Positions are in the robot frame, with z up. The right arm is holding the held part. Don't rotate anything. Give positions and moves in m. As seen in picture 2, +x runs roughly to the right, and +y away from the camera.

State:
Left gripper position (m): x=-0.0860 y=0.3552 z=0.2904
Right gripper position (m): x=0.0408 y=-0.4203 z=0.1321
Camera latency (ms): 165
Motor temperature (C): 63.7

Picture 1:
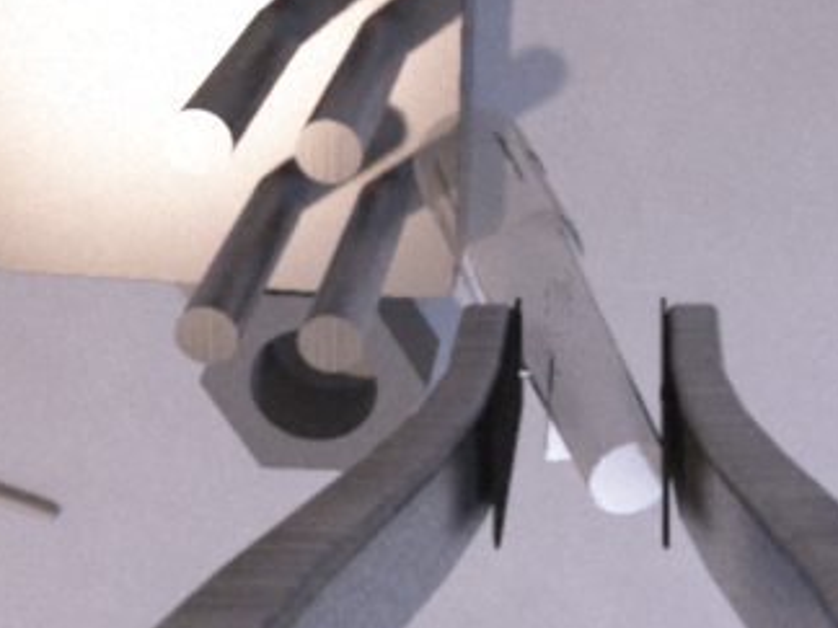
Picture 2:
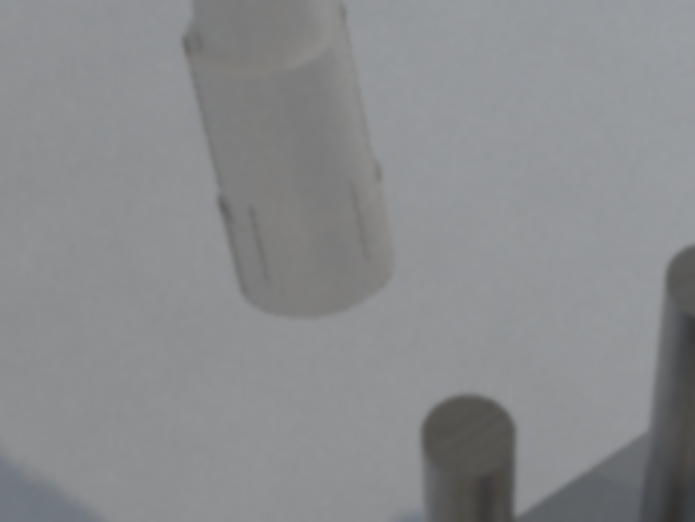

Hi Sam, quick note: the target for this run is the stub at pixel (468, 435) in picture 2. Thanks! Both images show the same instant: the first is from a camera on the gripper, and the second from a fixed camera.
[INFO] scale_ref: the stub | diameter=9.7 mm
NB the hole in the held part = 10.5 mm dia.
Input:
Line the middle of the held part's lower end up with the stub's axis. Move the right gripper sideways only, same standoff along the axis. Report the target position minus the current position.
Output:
x=0.0162 y=-0.0141 z=0.0000
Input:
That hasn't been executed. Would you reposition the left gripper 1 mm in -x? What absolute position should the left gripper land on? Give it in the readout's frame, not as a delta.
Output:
x=-0.0870 y=0.3552 z=0.2904
